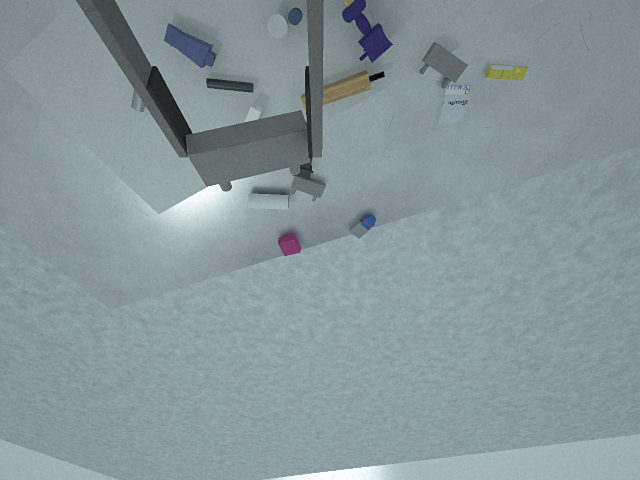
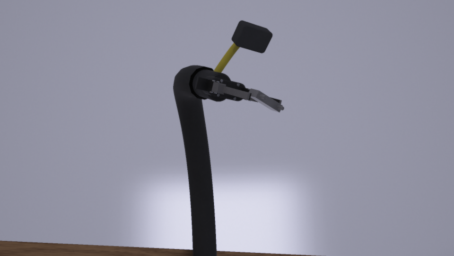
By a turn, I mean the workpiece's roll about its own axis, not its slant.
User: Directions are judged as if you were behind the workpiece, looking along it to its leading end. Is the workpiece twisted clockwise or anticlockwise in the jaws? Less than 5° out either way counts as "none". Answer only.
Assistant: anticlockwise

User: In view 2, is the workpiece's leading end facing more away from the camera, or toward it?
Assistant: toward
